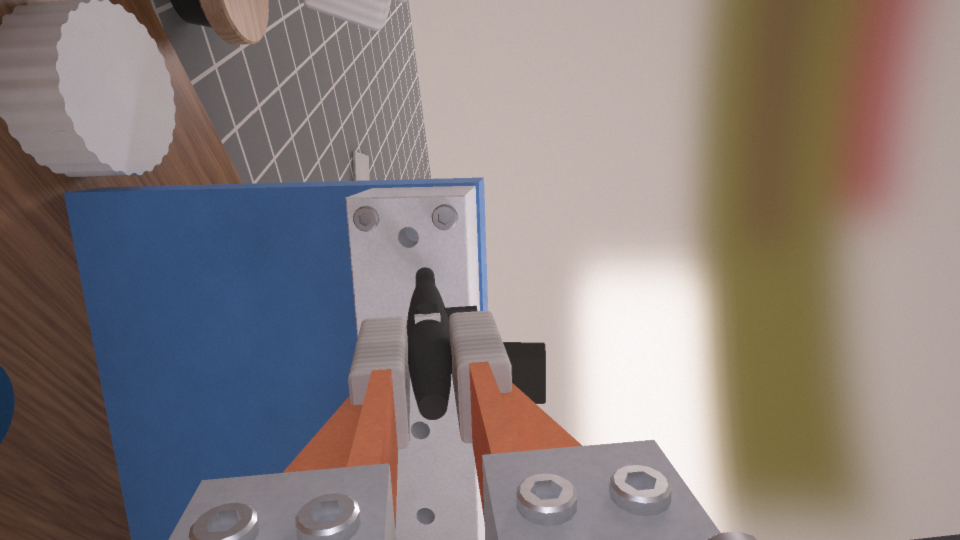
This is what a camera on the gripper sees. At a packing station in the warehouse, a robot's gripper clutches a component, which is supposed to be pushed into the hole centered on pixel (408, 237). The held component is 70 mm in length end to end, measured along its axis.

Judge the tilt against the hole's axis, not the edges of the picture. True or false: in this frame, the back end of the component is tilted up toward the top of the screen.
False
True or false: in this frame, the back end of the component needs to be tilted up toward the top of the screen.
True
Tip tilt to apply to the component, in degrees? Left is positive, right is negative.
-11.5°
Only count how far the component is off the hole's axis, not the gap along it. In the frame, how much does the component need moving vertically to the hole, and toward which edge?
9.8 mm, toward the top edge
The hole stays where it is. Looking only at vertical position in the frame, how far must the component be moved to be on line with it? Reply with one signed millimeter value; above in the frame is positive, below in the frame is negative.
+9.8 mm
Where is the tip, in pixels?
(425, 275)
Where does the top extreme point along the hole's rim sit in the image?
(408, 226)
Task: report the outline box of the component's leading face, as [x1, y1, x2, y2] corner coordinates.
[415, 267, 434, 284]
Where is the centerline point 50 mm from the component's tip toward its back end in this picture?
(429, 353)
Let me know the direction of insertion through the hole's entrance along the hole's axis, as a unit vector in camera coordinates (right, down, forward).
[0.09, -0.23, 0.97]
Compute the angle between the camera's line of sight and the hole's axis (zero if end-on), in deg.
16.1 degrees
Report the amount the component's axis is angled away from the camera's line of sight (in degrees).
16.4 degrees
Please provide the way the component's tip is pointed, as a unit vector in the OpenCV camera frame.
[-0.11, -0.27, 0.96]
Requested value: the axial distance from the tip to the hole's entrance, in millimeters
2.2 mm
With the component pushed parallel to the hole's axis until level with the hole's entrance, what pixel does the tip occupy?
(426, 273)
